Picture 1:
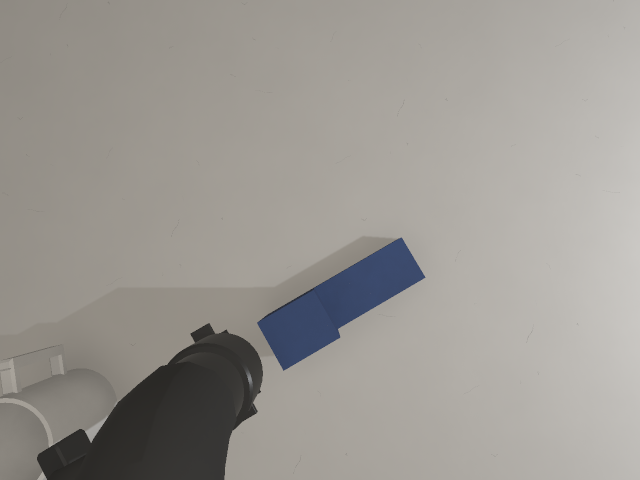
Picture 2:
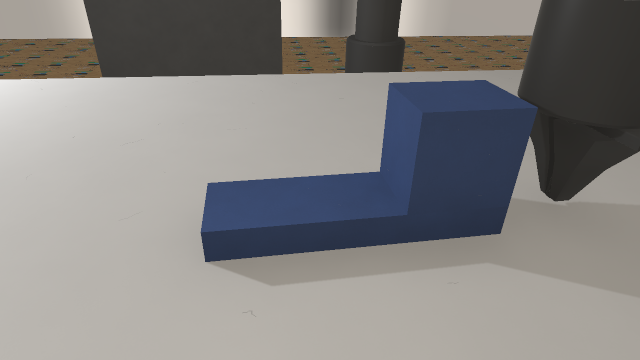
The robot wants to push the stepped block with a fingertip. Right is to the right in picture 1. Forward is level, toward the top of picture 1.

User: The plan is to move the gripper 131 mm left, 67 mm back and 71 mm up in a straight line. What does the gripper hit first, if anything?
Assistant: The mug
